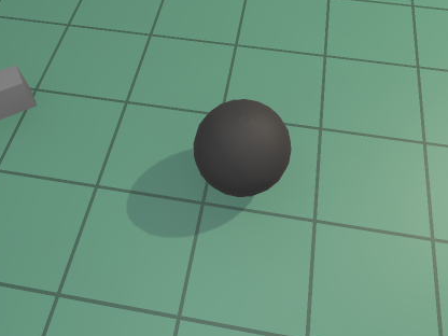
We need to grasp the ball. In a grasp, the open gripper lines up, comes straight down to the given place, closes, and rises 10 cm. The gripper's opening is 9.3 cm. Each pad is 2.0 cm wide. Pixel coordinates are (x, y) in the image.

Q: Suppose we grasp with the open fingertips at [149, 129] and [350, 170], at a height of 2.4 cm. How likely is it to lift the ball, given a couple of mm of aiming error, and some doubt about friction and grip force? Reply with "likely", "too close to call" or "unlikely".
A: likely
